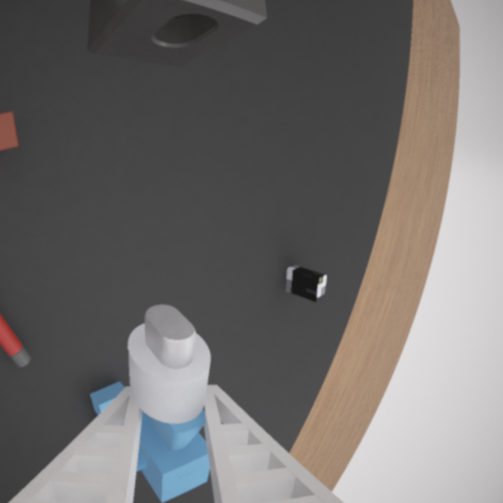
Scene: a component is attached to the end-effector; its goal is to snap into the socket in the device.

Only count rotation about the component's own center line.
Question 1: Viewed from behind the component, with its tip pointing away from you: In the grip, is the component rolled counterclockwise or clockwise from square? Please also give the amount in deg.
Clockwise, 29°
